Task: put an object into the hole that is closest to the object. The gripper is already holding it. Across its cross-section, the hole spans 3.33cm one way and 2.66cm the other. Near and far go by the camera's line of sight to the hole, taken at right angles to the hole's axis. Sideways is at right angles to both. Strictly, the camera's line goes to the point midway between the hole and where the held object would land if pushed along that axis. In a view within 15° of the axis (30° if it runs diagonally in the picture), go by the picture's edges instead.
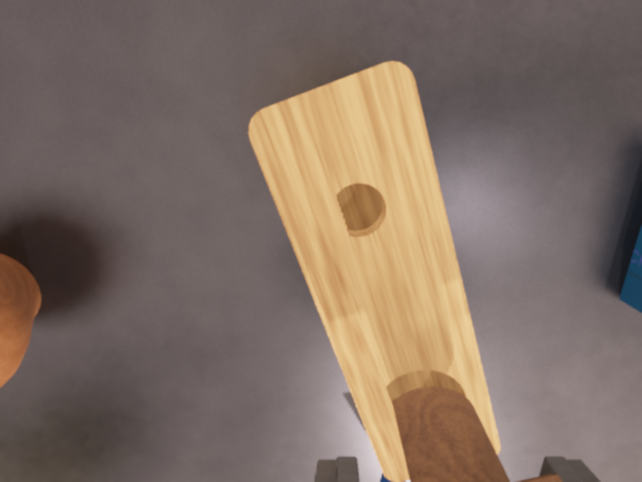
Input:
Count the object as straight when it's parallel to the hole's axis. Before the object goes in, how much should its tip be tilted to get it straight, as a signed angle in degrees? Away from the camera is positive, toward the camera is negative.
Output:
+3.3°
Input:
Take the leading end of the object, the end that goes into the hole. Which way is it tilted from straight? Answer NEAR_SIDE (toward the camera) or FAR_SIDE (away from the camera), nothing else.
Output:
NEAR_SIDE
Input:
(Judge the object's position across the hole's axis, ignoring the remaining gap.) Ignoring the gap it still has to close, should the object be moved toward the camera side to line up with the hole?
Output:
No
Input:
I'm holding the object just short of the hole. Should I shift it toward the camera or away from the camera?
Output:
I should shift it away from the camera.
